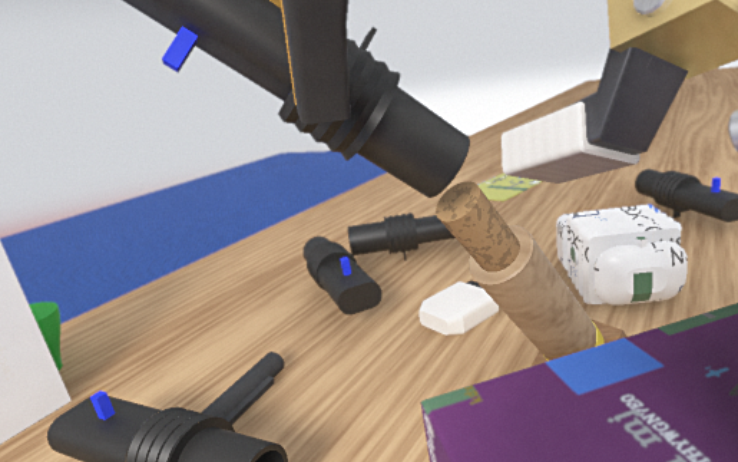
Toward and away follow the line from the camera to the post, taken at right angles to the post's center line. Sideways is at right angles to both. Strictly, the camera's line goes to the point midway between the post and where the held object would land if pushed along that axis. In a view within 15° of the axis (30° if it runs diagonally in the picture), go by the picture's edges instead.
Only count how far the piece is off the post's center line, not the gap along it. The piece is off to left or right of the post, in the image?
Right
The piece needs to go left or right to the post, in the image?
Left
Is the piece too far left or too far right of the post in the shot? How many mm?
Right, 3.5 mm
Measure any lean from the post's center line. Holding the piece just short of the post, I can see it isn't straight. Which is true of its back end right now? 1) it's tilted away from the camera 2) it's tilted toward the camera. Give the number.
1
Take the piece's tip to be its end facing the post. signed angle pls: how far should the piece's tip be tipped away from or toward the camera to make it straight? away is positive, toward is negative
+13°
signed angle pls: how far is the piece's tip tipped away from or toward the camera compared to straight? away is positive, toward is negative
-13°
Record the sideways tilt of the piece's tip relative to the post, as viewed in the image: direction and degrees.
Right, 18°
